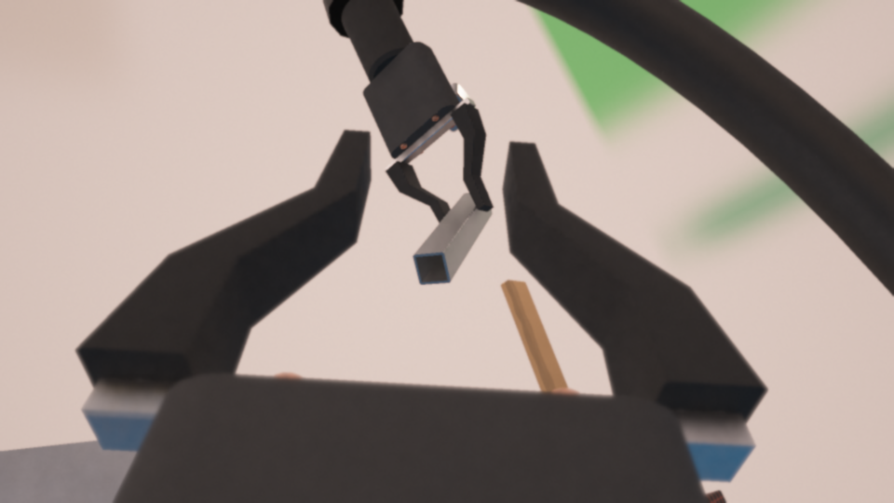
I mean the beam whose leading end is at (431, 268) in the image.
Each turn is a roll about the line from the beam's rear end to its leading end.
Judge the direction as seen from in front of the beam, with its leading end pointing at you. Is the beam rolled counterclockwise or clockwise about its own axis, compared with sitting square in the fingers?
clockwise
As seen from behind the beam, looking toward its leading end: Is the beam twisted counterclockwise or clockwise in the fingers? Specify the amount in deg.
counterclockwise, 29°
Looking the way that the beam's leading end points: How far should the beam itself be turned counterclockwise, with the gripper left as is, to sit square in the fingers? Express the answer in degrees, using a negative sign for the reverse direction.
-29
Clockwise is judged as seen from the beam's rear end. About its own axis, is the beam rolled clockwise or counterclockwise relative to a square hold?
counterclockwise
